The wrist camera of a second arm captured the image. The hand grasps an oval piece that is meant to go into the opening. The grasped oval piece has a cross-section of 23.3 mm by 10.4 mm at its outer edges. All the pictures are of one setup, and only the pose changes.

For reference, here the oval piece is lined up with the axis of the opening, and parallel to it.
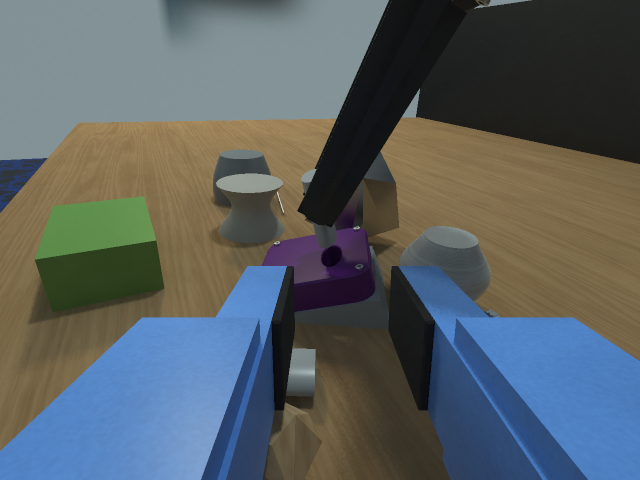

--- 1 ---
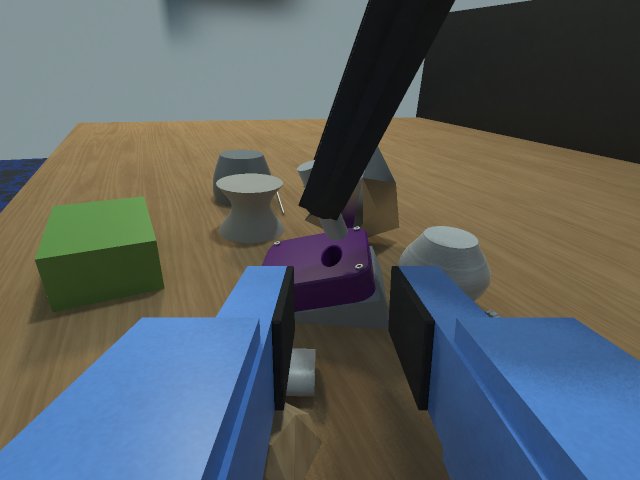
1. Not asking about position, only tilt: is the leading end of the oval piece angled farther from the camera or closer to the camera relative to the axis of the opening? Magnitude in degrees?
3° closer
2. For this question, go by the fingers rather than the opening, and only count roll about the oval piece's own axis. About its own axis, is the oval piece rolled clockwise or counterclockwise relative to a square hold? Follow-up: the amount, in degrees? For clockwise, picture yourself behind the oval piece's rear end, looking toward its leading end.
17° counterclockwise
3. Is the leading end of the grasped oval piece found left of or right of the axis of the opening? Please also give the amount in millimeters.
5.1 mm right
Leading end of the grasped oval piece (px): [336, 231]
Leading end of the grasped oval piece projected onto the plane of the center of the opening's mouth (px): [344, 265]

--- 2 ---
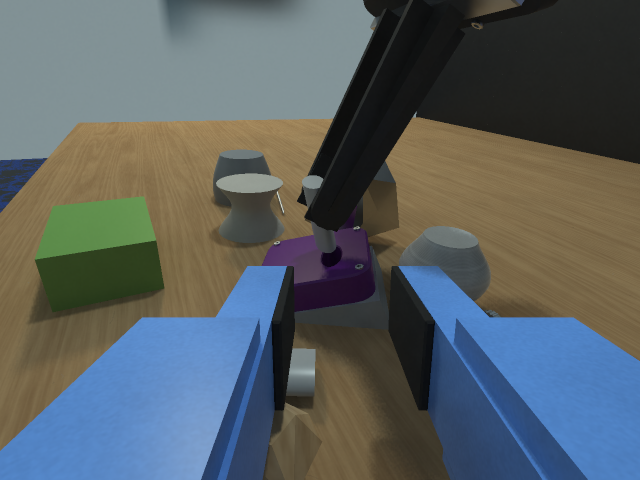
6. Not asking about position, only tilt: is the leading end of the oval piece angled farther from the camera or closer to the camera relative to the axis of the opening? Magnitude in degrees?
2° farther
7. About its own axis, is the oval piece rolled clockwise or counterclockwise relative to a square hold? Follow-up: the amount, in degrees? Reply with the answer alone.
0°
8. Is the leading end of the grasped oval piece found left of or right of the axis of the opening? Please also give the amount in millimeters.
1.5 mm left
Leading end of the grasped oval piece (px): [325, 243]
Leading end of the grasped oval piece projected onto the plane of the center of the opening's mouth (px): [328, 255]

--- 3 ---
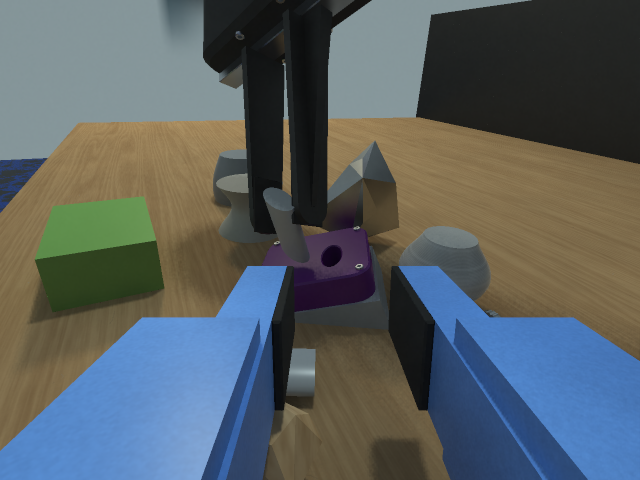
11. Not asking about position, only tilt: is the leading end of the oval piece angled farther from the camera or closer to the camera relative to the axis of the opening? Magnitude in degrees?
19° farther
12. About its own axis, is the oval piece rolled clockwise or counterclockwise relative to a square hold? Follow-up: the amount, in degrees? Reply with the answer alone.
25° clockwise
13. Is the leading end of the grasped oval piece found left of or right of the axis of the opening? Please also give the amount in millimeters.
18.0 mm left
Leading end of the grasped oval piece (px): [295, 250]
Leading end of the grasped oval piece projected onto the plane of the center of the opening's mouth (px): [299, 263]

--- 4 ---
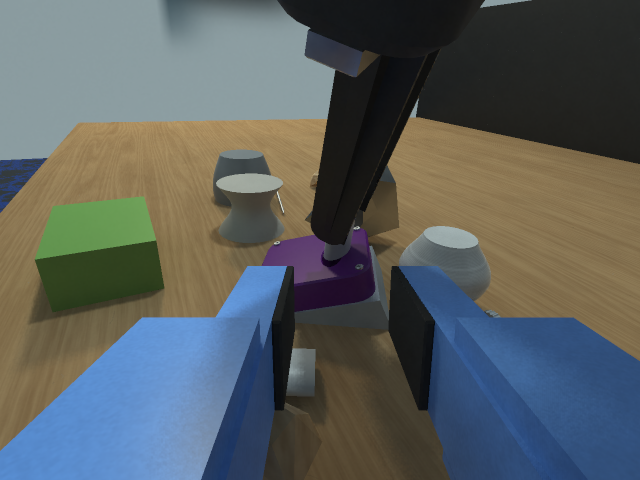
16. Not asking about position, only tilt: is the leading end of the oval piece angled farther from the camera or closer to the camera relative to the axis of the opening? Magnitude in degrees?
6° farther
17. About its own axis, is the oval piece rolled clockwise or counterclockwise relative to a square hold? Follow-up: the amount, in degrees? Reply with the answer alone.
4° clockwise
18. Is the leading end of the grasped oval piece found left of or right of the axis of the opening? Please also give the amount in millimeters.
3.6 mm right
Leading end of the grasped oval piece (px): [337, 250]
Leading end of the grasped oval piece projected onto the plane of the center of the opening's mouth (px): [338, 254]

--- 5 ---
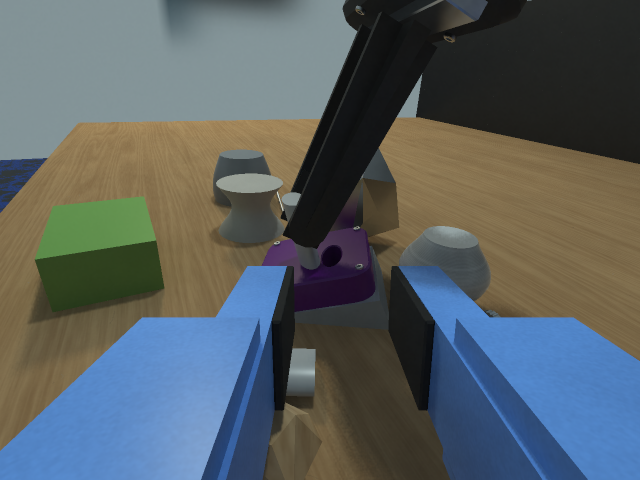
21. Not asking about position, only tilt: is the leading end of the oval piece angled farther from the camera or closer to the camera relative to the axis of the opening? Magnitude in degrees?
0°
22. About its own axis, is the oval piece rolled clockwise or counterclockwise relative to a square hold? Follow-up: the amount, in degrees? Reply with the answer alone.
8° counterclockwise
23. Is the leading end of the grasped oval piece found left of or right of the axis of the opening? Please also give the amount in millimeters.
12.1 mm left
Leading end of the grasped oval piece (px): [309, 259]
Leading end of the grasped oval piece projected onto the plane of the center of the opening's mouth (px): [310, 263]
